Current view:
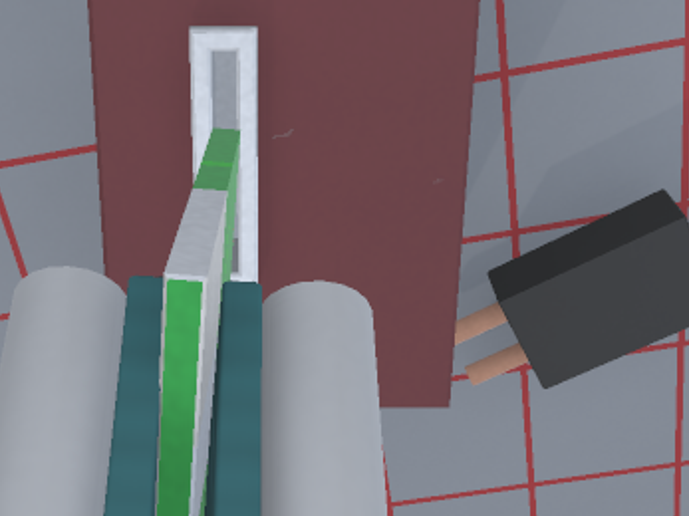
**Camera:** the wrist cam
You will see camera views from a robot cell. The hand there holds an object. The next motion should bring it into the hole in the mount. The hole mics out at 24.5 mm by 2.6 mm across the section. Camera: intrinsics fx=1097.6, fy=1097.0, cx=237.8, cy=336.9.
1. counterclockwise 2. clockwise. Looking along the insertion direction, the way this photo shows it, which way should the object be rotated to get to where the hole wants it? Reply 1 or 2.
1

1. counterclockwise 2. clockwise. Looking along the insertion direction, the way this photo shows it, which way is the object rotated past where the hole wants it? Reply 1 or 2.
2

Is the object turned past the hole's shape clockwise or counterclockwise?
clockwise

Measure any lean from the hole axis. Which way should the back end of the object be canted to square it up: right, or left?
It should be canted right.

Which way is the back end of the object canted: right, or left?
It's canted left.

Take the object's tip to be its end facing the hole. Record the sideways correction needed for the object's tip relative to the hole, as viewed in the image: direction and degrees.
Left, 3°
